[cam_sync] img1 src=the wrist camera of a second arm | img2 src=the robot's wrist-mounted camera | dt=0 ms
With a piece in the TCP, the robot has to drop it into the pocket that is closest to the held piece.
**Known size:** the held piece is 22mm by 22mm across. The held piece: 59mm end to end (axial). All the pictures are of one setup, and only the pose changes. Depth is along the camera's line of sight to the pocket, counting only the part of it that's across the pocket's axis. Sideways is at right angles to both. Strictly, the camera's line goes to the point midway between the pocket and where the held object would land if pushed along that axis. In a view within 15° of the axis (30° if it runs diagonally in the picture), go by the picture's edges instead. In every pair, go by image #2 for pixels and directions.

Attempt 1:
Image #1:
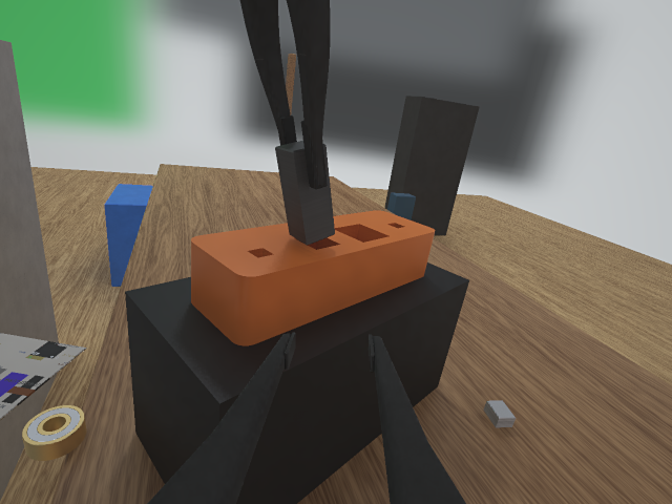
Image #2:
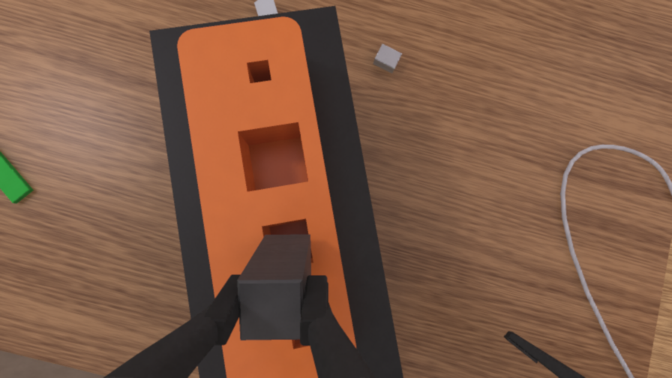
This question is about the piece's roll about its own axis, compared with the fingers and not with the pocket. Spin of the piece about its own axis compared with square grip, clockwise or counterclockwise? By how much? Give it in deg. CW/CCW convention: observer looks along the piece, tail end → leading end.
Counterclockwise, 1.2 degrees

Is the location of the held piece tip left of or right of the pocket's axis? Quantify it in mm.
Right, 0.9 mm

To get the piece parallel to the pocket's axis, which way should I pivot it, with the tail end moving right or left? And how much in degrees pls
Right, 2.0 degrees

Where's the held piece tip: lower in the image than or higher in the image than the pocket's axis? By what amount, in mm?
Lower, 5.3 mm
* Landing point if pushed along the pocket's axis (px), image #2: [289, 255]
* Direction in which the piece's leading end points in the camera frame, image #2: [-0.02, -0.17, 0.99]

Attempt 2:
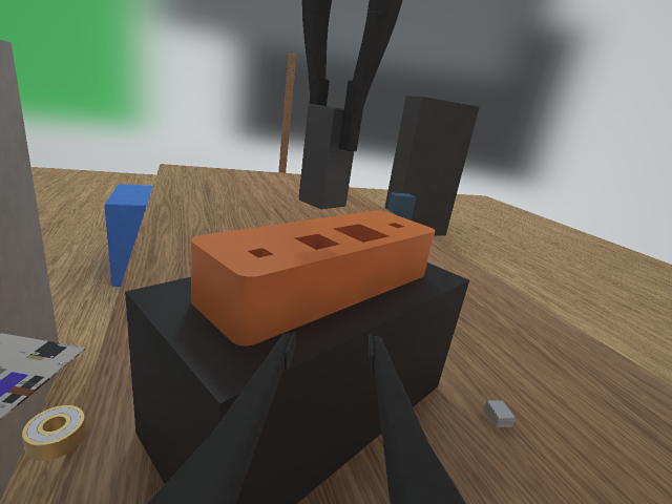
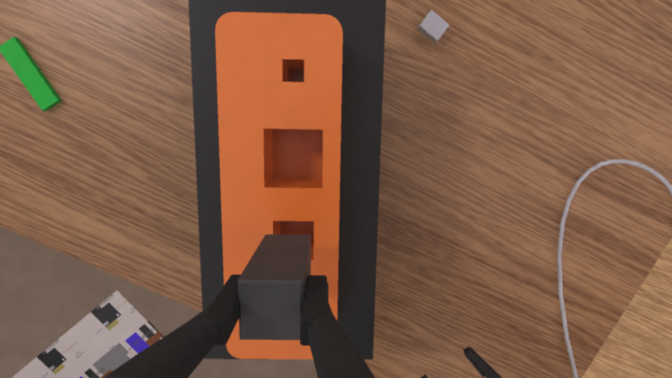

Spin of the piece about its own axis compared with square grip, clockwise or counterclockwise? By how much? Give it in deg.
0.0 degrees

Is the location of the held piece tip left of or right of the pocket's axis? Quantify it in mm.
0.0 mm

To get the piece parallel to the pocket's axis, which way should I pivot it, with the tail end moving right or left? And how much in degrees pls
0.0 degrees

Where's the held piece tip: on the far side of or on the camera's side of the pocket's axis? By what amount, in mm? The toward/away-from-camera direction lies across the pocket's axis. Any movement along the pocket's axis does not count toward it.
0.0 mm
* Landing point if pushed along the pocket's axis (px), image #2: [293, 240]
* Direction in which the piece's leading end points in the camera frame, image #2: [-0.02, -0.17, 0.99]

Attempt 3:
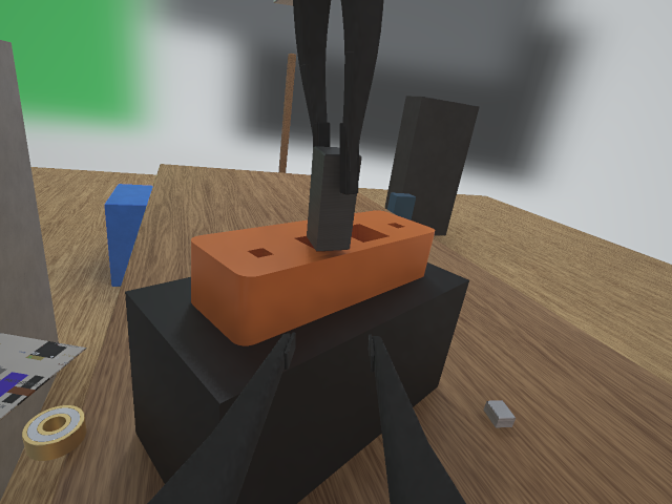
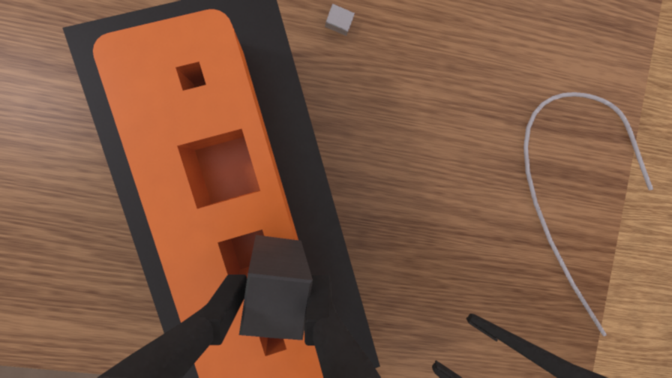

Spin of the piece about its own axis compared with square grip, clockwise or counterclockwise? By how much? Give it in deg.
Clockwise, 8.8 degrees

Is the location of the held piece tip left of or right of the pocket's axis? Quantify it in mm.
Right, 14.2 mm

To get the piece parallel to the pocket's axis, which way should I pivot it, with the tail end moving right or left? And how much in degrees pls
Left, 3.0 degrees
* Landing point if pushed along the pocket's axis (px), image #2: [275, 257]
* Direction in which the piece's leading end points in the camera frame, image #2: [-0.16, -0.13, 0.98]

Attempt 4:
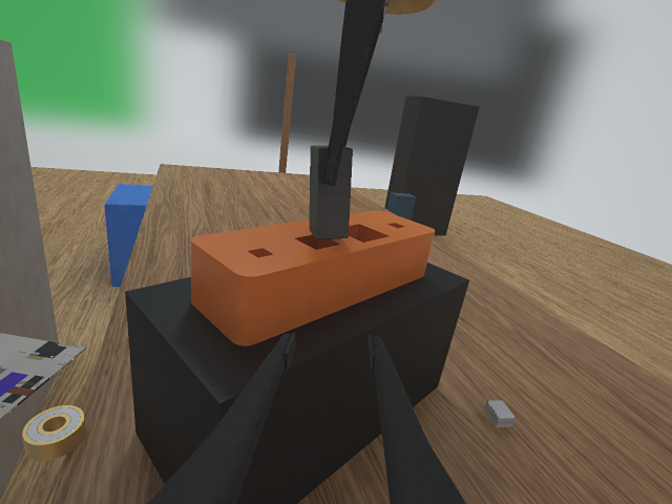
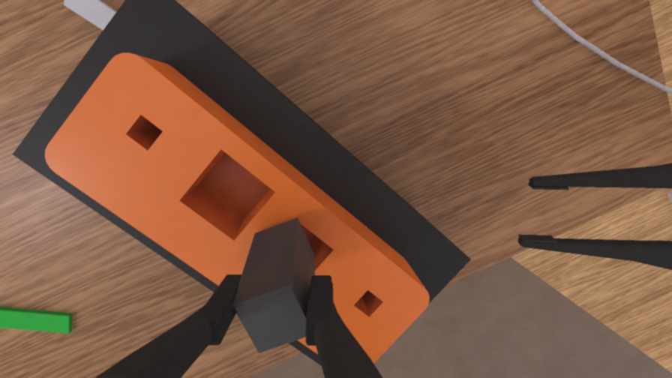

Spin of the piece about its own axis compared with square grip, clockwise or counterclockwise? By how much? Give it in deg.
Counterclockwise, 21.3 degrees

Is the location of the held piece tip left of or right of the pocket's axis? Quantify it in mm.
Left, 8.3 mm

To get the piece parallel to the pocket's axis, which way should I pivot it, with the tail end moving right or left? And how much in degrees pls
Right, 1.6 degrees

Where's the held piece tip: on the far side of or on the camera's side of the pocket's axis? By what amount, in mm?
Camera's side, 6.0 mm
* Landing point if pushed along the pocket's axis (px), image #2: [285, 241]
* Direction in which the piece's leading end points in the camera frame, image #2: [-0.07, -0.34, 0.94]

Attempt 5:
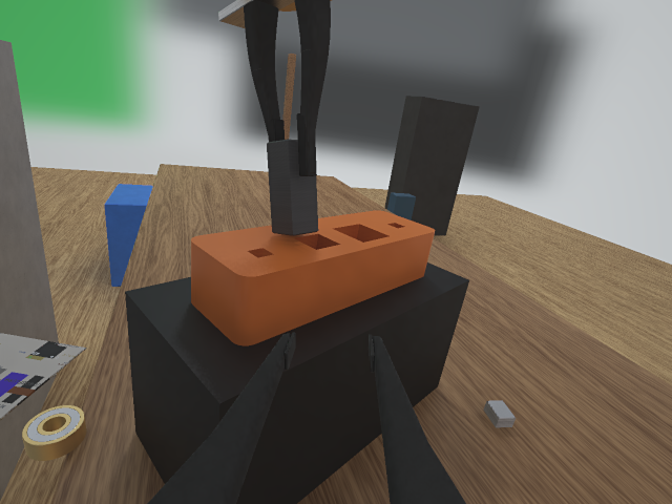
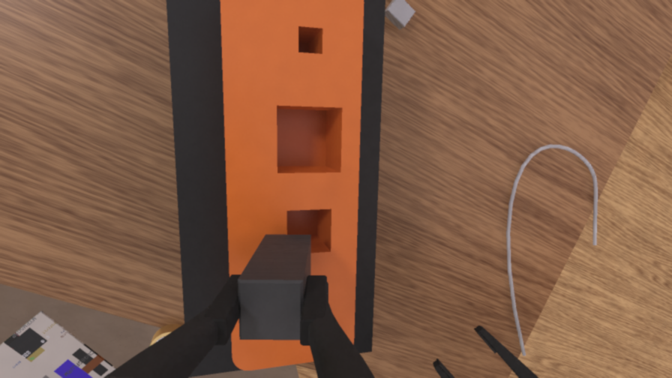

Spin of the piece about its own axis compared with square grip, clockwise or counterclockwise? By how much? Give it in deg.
0.0 degrees

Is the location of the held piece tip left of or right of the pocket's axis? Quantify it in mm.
Left, 14.8 mm

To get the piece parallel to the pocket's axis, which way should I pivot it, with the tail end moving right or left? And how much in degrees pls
Right, 12.0 degrees

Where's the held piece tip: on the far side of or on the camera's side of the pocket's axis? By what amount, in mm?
Far side, 4.1 mm
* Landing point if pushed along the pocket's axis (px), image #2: [287, 253]
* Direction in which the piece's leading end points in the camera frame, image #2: [-0.02, -0.17, 0.99]

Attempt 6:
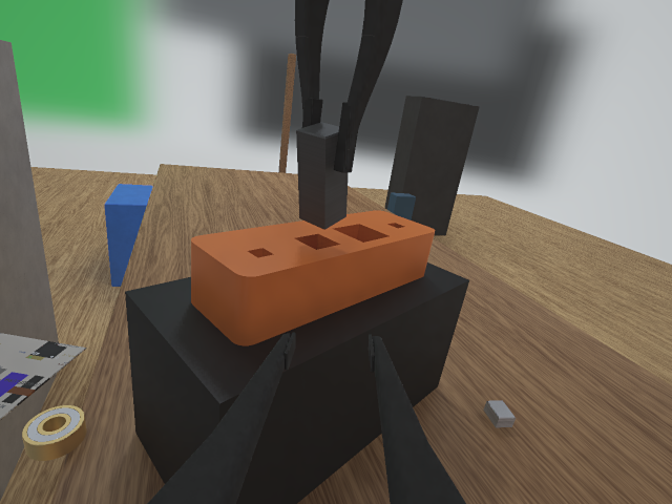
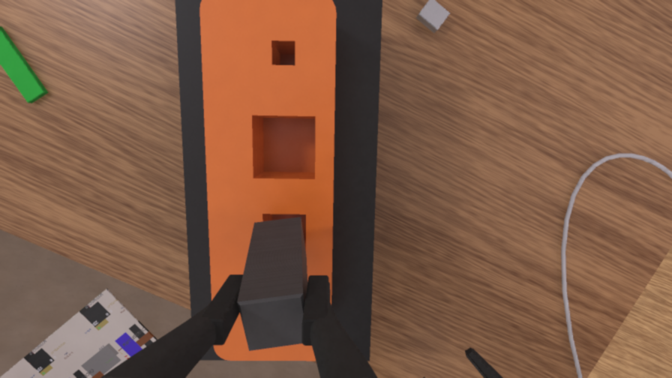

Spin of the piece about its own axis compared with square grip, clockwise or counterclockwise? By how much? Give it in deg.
Counterclockwise, 6.2 degrees

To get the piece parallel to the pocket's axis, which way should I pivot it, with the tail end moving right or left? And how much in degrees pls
Left, 9.7 degrees

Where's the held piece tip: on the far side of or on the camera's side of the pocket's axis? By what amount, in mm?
Camera's side, 2.3 mm
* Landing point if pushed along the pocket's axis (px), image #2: [284, 230]
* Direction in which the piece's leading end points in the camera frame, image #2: [-0.10, -0.40, 0.91]
